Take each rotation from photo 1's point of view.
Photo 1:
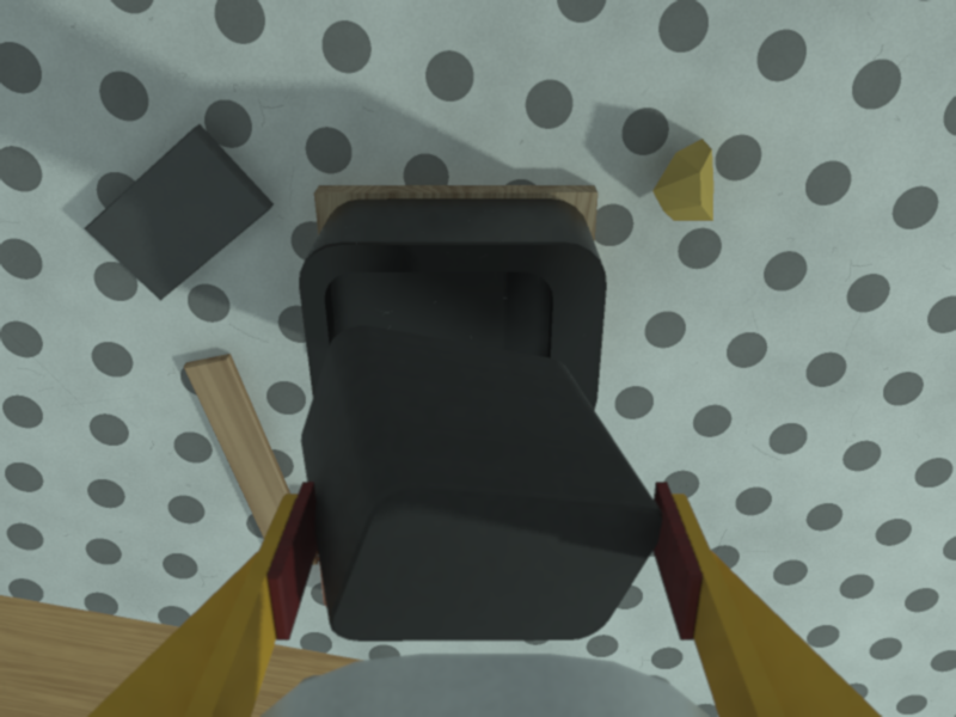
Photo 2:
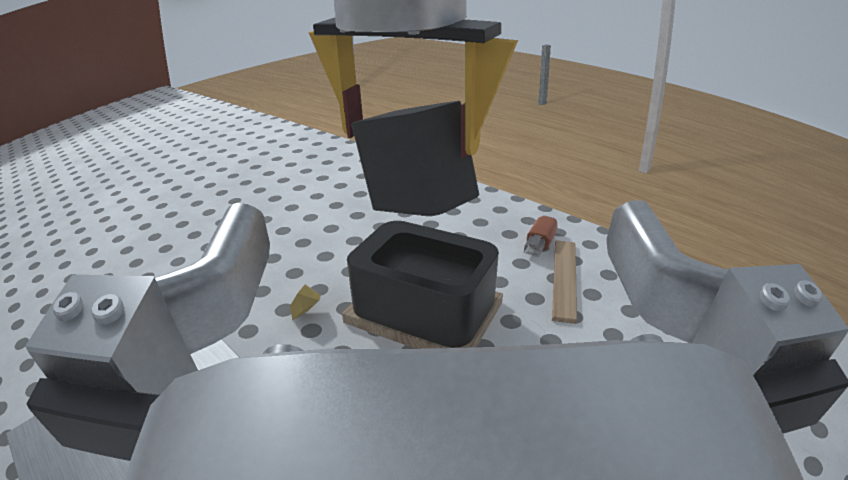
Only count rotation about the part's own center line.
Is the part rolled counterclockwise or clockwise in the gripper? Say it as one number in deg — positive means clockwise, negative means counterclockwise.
22
